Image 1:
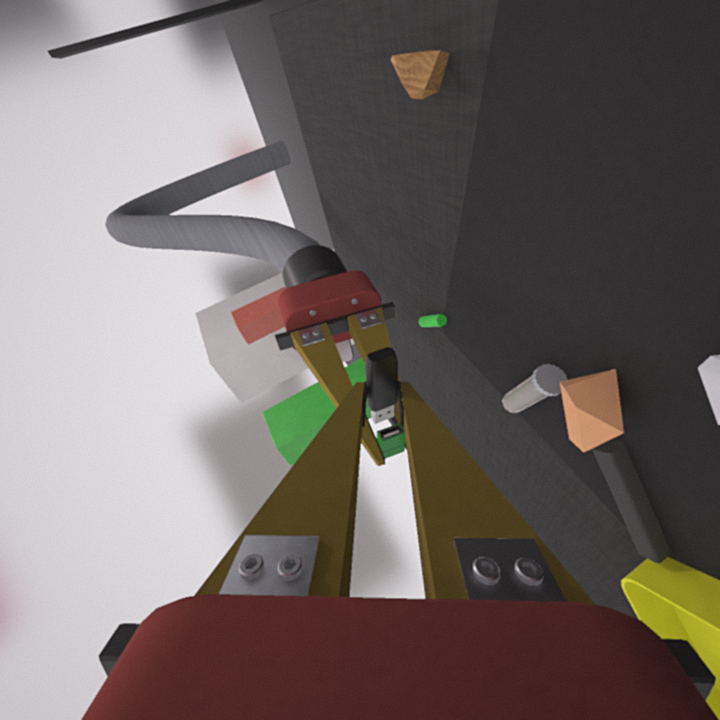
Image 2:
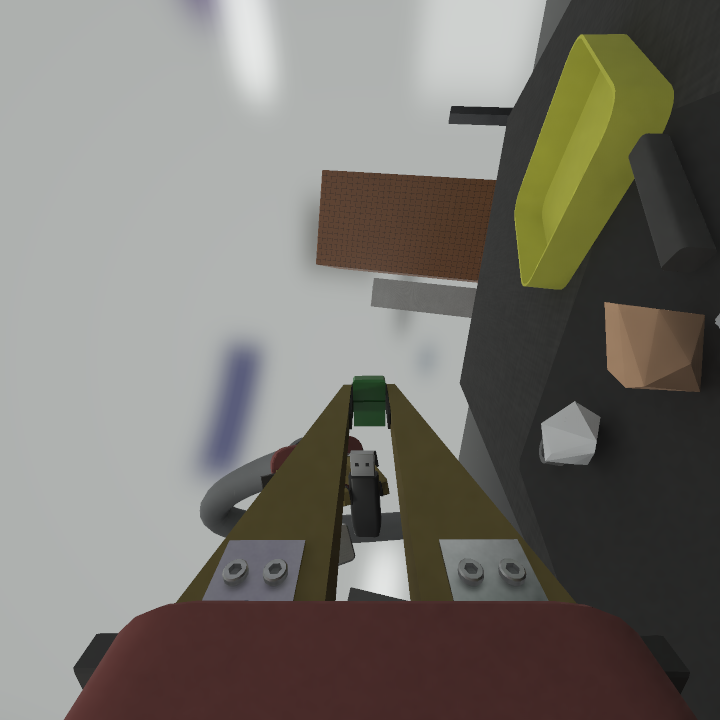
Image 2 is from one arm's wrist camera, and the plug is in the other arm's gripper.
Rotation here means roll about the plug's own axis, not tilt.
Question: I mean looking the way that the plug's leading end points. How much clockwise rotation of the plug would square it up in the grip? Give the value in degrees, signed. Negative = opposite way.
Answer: 27
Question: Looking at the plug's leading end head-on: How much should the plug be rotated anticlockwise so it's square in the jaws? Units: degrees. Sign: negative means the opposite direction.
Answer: 27
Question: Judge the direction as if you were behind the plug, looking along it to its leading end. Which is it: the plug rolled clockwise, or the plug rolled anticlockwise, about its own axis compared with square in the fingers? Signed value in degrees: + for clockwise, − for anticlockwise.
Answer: -27
